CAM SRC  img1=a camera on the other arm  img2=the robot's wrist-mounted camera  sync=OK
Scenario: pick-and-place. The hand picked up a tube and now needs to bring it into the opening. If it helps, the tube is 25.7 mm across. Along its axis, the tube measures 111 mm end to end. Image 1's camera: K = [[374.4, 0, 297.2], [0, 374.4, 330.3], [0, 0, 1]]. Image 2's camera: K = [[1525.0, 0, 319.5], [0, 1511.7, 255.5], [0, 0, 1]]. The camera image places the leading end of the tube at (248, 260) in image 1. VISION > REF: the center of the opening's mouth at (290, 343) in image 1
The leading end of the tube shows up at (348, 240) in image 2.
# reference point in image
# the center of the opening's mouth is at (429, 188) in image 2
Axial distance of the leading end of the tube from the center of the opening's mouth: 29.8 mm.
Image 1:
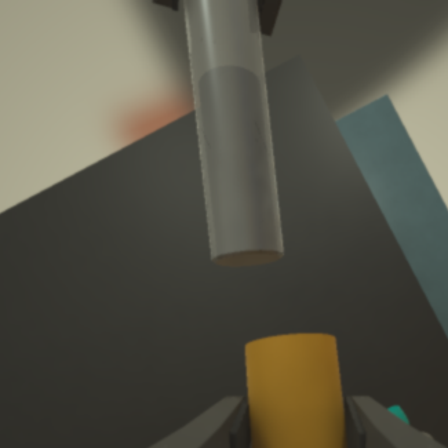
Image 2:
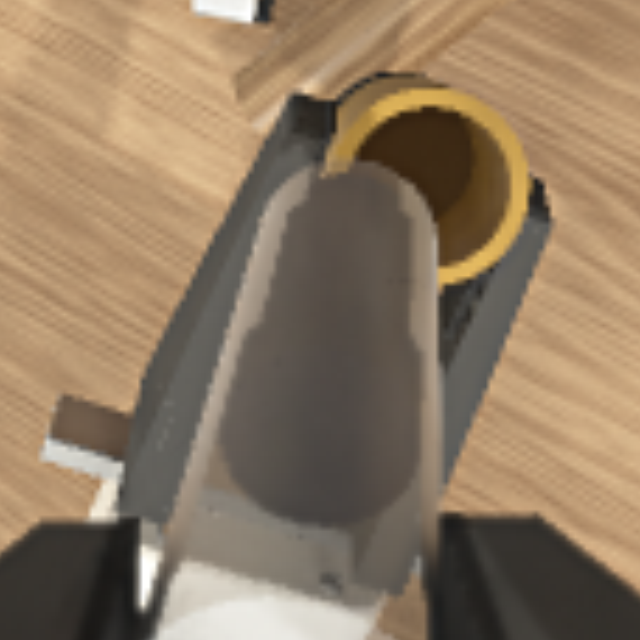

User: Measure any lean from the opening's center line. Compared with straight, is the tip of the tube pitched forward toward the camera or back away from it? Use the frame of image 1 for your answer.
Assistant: The tip is pitched back away from the camera.

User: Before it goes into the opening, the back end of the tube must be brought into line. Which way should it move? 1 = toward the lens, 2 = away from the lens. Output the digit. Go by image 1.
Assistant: 2

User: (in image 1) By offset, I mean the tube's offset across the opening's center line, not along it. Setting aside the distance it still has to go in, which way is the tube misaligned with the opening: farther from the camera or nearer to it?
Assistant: Nearer

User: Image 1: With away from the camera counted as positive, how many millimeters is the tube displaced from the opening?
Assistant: -8.4 mm

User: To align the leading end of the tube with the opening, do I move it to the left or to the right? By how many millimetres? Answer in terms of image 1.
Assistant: 12.6 mm right

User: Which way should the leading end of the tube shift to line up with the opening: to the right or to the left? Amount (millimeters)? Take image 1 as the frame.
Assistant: 12.6 mm right

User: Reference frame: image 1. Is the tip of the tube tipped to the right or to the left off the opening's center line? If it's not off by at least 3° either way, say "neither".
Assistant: neither
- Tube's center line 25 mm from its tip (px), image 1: (241, 190)
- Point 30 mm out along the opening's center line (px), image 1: (283, 266)
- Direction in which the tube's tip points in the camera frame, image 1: [0.10, 0.99, 0.02]
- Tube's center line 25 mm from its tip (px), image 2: (338, 307)
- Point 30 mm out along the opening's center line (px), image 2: (448, 212)
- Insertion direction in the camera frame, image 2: [-0.02, -0.16, 0.99]
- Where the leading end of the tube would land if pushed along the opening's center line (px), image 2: (340, 213)
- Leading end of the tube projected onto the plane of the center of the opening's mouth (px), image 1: (254, 342)
